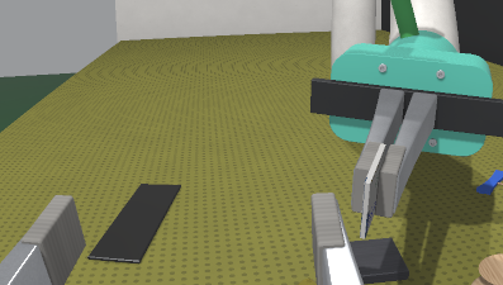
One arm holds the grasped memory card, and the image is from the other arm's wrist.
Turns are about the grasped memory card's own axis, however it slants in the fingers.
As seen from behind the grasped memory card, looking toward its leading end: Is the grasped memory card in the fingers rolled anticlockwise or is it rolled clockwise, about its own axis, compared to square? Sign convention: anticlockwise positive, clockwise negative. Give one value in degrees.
0
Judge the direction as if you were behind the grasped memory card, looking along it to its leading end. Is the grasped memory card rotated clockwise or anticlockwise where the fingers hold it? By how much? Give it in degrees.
0 degrees
